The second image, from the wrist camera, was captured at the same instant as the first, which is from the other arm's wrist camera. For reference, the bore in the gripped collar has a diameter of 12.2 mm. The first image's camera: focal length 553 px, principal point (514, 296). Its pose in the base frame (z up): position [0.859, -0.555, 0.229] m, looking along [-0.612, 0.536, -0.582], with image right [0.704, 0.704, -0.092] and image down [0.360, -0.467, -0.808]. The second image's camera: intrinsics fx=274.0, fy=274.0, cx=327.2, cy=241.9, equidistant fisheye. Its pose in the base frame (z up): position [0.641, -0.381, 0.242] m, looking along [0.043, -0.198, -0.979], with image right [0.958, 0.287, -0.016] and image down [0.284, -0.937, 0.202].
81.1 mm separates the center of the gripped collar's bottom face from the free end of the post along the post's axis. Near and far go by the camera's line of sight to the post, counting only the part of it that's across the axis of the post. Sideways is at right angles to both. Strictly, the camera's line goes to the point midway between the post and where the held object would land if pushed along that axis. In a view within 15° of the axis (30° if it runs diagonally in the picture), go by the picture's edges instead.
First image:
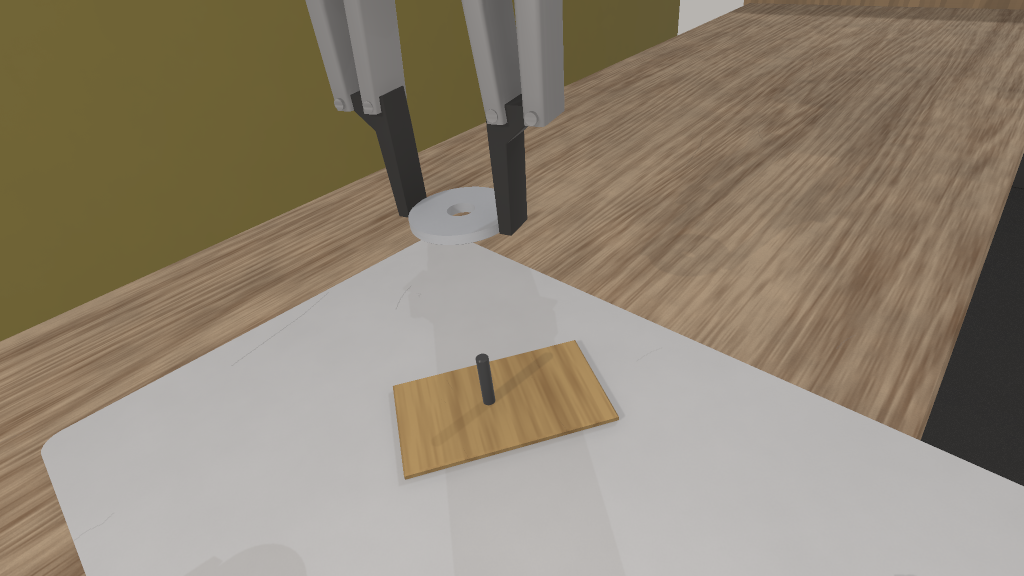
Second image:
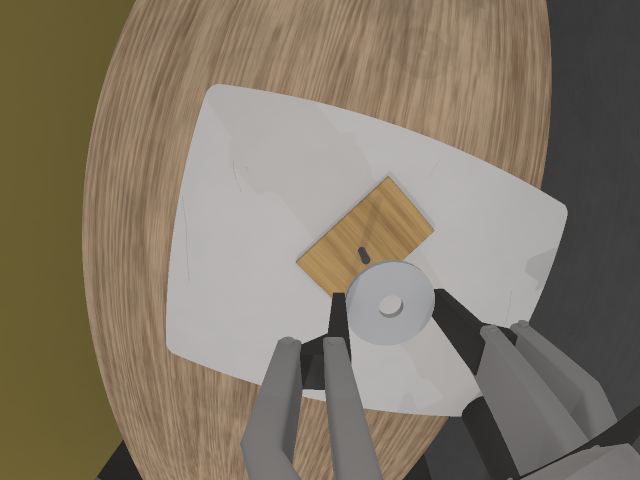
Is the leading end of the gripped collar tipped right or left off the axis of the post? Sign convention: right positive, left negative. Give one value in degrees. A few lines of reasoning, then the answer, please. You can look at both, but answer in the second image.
Leading end at (389, 303)
10 mm back along its center line: (393, 311)
If it were straight, that would be at (393, 311)
The difference has a component of 0.1 px left
At about 2.15 px/mm, that's 0.1 / 2.15 = 0.0 mm
Its tail end leans asin(0.0 / 10) = 0° that way
Answer: 0
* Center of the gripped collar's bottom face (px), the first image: (462, 218)
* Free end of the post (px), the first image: (481, 357)
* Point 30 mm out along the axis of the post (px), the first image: (474, 311)
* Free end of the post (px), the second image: (366, 260)
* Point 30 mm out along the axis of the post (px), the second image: (371, 272)
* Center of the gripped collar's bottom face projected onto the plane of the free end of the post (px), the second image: (368, 260)
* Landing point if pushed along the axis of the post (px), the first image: (485, 358)
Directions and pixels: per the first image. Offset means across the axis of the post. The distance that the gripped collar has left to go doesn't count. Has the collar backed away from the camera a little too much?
No
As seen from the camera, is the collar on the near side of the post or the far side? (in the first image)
near
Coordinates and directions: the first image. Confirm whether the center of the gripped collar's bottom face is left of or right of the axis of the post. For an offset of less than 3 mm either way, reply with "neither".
neither
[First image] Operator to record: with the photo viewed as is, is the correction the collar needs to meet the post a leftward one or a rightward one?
Leftward
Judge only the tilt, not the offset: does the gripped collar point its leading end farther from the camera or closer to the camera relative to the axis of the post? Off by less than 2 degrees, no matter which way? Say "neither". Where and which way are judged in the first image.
neither
